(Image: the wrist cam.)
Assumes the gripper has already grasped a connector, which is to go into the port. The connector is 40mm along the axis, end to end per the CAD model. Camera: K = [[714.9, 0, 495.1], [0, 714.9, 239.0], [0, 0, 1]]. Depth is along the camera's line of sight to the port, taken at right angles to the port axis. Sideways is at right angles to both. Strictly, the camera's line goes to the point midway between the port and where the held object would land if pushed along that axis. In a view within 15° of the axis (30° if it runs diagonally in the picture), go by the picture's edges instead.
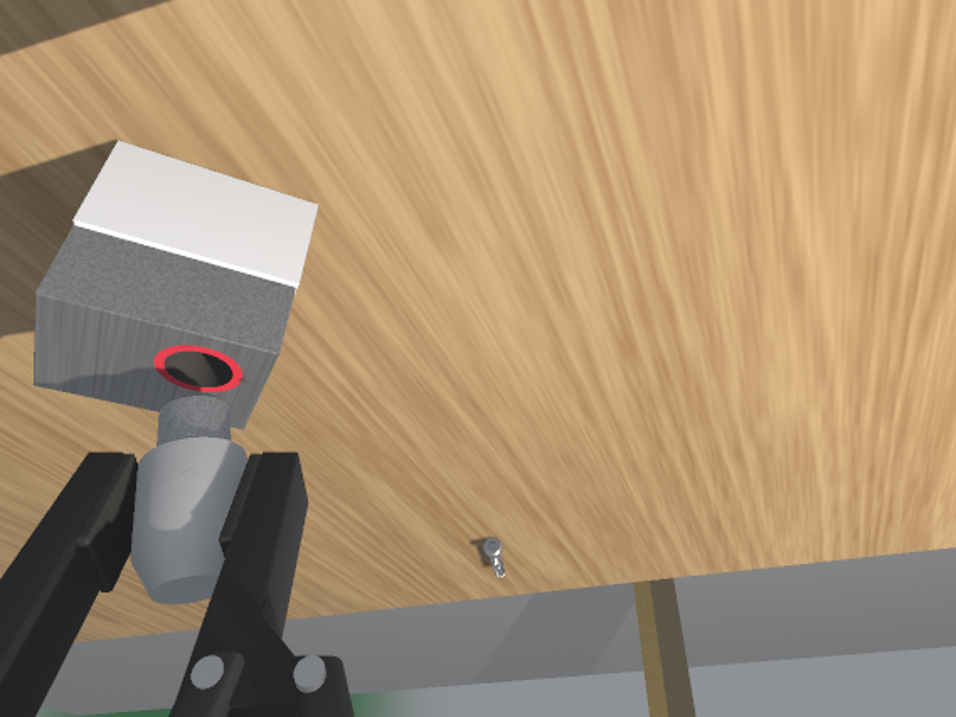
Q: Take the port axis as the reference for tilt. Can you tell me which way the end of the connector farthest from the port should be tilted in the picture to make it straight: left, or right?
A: Left
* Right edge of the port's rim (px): [232, 377]
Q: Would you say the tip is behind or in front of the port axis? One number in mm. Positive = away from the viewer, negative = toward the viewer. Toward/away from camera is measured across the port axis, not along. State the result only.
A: 0.4
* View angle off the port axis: 59.8 degrees
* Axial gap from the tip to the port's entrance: 8.6 mm
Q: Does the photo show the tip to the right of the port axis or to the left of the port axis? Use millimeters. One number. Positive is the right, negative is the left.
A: 1.7
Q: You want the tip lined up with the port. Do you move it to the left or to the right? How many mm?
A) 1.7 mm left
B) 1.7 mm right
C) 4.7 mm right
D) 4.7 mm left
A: A
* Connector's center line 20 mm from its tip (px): [193, 489]
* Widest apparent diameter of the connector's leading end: 50 px
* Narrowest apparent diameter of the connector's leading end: 24 px
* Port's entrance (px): [198, 369]
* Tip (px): [195, 405]
